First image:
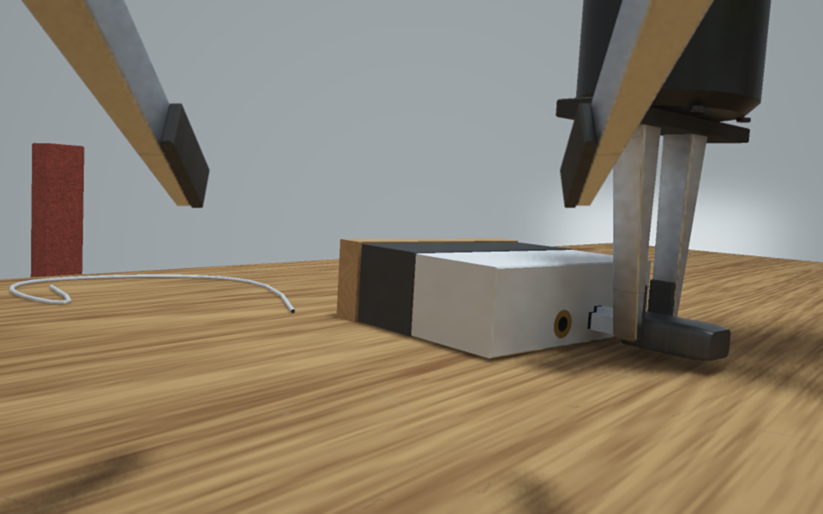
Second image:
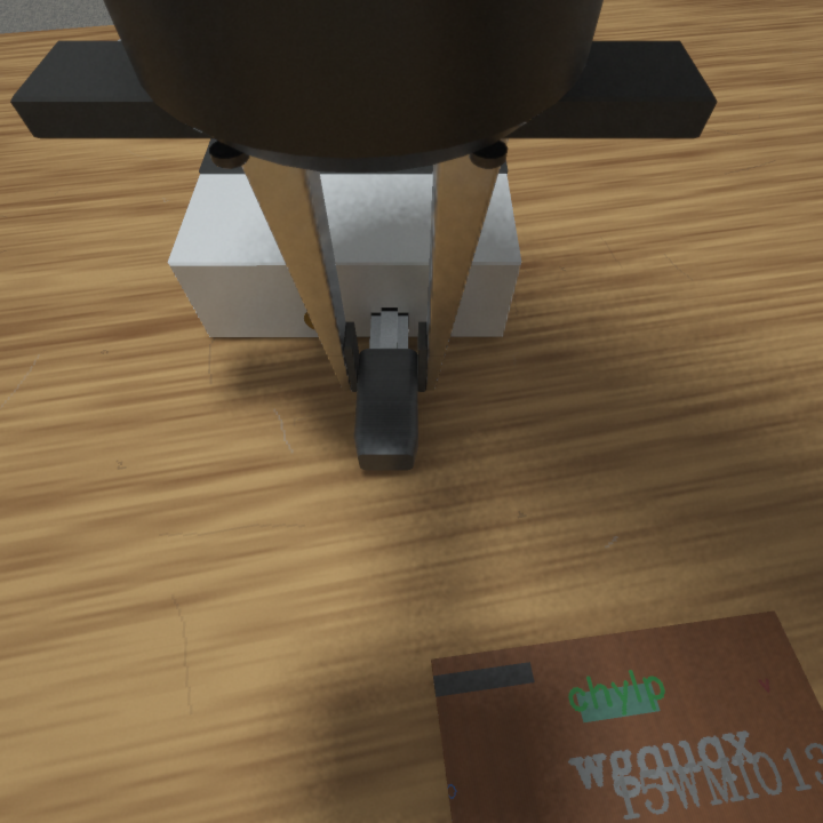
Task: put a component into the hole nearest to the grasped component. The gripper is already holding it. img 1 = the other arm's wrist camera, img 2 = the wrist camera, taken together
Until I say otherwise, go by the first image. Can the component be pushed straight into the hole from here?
Yes. It's lined up and straight, so slide it straight in.
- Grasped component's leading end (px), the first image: (599, 320)
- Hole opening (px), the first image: (596, 319)
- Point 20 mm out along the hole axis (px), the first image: (641, 328)
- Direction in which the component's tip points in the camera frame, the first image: [-0.66, -0.10, 0.74]
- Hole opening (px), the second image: (390, 320)
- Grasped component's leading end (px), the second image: (390, 322)
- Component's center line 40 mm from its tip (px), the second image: (386, 431)
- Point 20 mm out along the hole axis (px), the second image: (388, 370)
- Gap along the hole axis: 1.2 mm
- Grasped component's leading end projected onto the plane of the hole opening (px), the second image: (390, 320)
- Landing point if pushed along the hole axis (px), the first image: (596, 319)
